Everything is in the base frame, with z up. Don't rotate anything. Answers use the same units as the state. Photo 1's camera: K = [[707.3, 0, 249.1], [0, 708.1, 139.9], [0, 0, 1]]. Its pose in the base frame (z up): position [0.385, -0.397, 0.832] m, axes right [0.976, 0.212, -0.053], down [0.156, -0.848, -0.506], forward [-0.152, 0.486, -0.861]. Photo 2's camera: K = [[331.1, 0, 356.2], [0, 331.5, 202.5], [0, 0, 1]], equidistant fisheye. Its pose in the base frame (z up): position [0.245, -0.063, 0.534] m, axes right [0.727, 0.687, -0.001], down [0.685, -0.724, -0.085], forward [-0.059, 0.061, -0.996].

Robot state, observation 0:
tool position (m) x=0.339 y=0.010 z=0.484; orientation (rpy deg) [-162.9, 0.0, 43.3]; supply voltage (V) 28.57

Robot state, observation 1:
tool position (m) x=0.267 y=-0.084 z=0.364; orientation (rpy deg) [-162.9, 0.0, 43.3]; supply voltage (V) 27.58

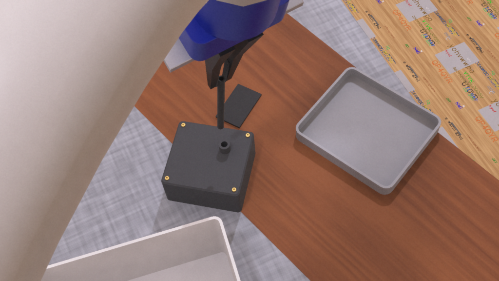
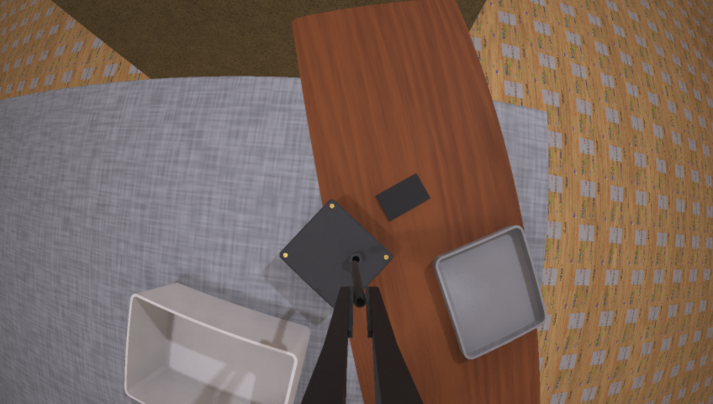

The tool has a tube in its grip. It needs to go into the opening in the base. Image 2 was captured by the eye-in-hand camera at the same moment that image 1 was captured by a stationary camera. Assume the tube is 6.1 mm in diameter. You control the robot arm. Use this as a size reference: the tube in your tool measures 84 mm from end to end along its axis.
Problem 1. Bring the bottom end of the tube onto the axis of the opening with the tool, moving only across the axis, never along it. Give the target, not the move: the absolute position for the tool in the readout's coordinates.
x=0.267 y=-0.083 z=0.364

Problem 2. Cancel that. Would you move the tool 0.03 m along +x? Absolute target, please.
x=0.297 y=-0.084 z=0.364
